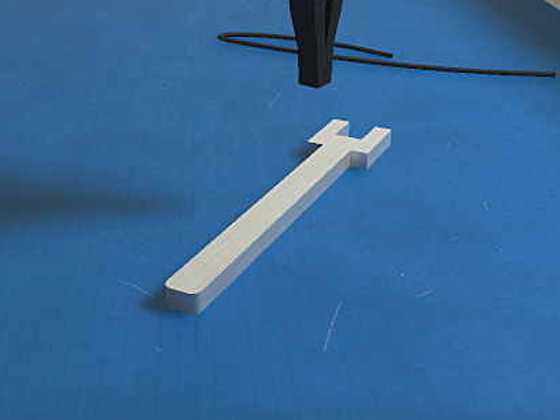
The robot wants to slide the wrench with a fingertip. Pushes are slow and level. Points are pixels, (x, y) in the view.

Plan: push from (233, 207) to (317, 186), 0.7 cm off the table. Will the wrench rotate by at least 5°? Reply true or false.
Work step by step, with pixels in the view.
In the view, it goes mostly right.
The center of mass is at (296, 192).
The push's line passes through the center of mass.
Pushing right, through the center of mass, slides it with almost no turn.
Answer: false
